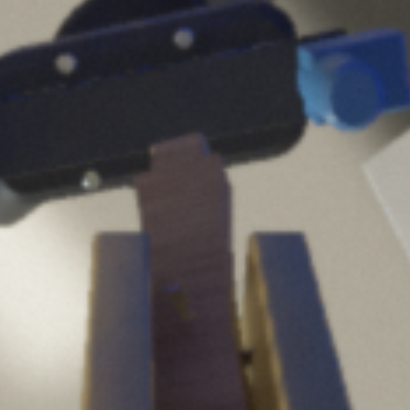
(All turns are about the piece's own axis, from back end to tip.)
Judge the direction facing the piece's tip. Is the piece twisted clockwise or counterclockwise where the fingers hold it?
clockwise
